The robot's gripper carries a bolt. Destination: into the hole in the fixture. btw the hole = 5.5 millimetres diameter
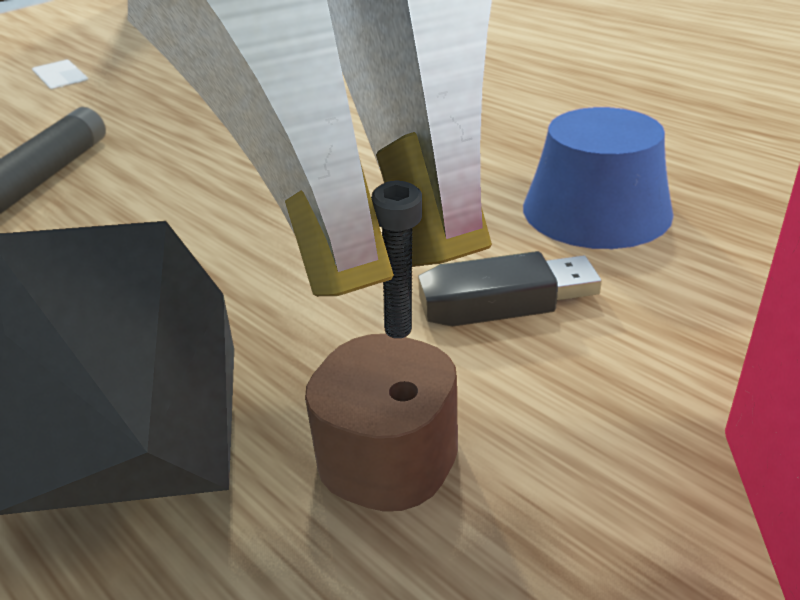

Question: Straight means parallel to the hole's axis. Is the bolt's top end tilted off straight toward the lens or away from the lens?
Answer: Toward the lens, 5.5 degrees.

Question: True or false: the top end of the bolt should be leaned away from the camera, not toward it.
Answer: True

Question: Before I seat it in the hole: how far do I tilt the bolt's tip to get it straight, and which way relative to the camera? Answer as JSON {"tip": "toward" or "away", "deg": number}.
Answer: {"tip": "toward", "deg": 5.5}

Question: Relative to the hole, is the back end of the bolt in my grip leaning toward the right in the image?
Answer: Yes

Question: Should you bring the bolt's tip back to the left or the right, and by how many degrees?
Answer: The right, 2.5°
